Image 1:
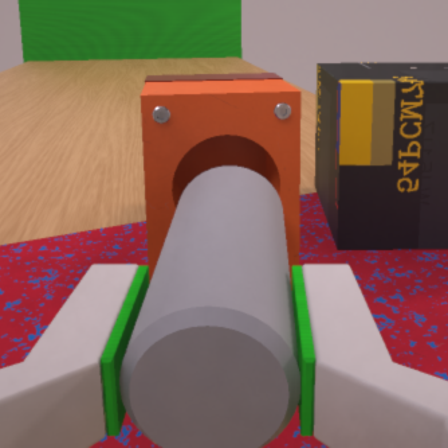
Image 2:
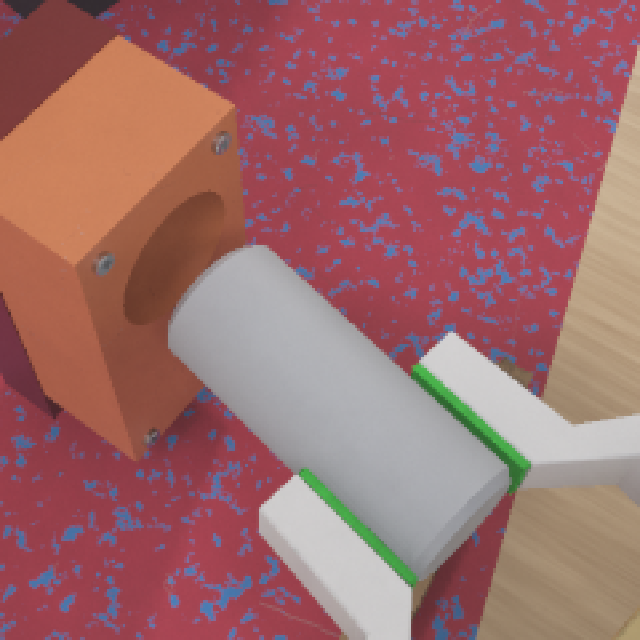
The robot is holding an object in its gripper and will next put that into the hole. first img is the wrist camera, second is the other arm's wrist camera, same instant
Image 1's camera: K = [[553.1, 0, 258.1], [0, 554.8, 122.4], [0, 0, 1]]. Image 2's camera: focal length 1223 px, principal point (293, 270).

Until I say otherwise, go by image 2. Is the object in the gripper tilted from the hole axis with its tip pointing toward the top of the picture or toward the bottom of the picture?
Up

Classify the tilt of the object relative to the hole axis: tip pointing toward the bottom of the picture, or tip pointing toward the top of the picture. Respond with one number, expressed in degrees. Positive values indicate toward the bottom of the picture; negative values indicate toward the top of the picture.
-9.2
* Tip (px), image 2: (214, 293)
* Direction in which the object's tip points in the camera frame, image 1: [0.00, -0.25, 0.97]
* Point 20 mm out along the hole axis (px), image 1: (234, 212)

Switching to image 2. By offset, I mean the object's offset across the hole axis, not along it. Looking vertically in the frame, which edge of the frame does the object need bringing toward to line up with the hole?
The top edge

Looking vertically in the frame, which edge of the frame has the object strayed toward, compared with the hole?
The bottom edge
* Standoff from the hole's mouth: 9.7 mm
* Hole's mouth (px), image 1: (227, 188)

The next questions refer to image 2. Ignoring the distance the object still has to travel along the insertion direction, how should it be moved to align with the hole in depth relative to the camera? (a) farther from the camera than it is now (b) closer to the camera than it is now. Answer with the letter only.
b
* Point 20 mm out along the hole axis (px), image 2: (253, 310)
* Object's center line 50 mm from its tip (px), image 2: (392, 463)
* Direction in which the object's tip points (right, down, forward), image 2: [-0.70, -0.64, 0.33]
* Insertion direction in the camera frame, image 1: [-0.15, -0.19, 0.97]
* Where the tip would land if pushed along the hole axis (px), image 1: (227, 201)
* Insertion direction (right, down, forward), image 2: [-0.80, -0.51, 0.32]
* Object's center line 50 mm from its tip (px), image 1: (217, 323)
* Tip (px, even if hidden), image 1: (230, 213)
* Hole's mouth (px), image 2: (175, 259)
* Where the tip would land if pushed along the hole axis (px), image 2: (177, 269)
